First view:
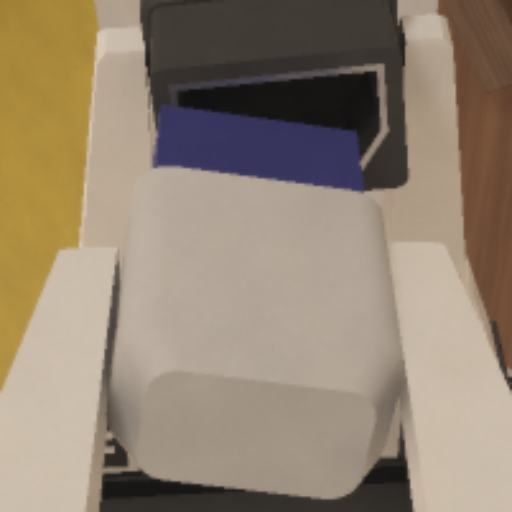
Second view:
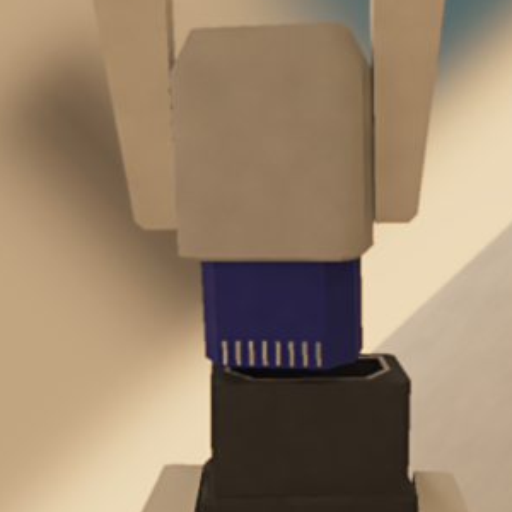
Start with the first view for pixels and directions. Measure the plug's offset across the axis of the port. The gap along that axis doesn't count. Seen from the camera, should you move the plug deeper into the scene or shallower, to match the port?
Shallower
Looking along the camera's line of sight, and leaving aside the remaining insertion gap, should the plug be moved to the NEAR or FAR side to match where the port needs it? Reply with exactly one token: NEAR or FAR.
NEAR
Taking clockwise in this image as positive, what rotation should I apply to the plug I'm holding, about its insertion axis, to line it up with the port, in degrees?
-15°
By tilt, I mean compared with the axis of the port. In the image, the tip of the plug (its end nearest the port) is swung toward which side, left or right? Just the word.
right
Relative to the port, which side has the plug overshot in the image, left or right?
Left
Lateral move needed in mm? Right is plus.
4.1 mm
